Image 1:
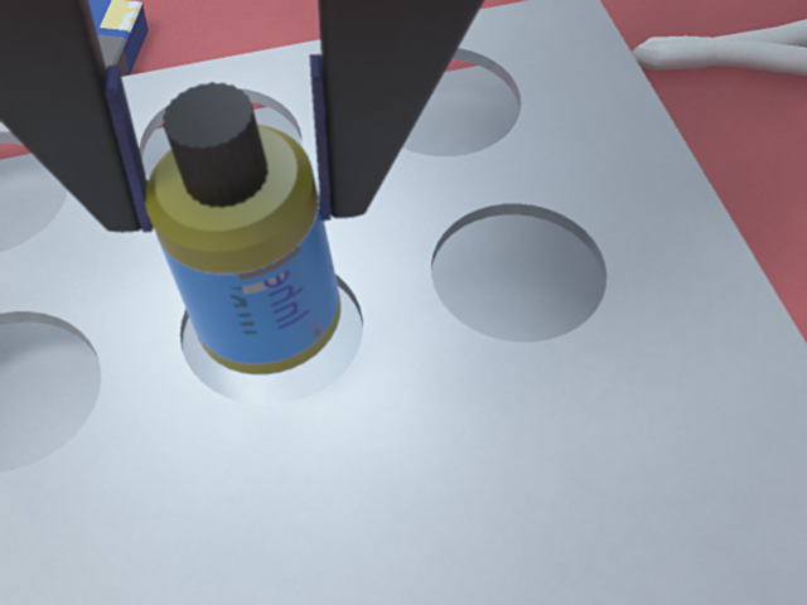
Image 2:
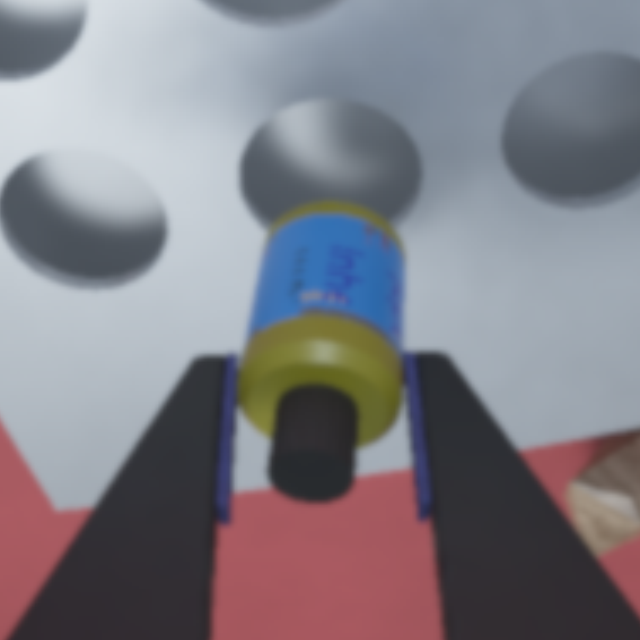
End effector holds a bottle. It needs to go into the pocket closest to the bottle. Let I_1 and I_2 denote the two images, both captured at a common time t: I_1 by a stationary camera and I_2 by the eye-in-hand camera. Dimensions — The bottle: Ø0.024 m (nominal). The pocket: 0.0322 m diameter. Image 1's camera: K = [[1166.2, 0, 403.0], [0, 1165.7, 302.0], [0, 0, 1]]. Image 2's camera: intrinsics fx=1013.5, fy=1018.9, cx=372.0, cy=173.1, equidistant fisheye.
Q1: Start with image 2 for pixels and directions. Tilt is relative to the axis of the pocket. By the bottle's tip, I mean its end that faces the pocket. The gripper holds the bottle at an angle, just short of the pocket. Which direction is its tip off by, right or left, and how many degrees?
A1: Right, 5 degrees
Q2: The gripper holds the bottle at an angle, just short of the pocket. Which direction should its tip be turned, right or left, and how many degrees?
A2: Left, 5 degrees
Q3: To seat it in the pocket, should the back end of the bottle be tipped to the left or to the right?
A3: right
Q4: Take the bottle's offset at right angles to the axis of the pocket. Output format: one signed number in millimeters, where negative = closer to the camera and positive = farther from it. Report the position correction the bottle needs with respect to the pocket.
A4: -7
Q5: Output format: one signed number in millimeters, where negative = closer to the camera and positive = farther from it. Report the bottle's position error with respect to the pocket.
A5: 7
